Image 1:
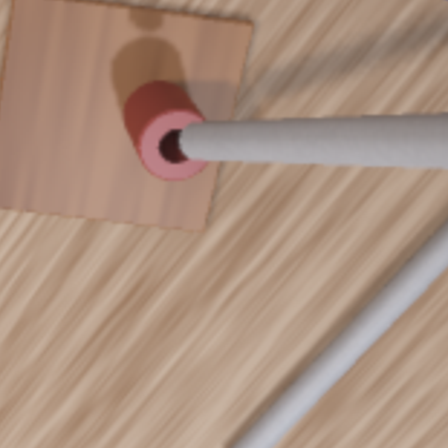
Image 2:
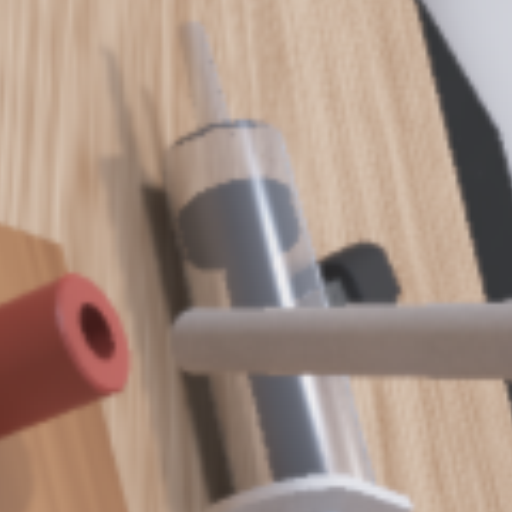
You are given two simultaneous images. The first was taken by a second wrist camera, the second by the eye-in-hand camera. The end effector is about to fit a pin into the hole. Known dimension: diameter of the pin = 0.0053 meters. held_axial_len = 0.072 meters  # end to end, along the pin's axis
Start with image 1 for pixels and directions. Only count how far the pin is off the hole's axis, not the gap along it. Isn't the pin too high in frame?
Yes
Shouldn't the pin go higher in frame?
No
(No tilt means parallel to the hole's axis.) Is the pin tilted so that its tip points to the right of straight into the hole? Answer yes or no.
no
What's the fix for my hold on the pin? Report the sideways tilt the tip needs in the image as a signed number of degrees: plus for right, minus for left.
21°
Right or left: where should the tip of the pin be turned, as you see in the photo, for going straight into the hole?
right
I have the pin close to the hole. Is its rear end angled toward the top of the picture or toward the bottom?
Top
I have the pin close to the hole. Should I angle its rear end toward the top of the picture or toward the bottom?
Bottom
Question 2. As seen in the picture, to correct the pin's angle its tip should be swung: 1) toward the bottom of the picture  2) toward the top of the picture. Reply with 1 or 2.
2
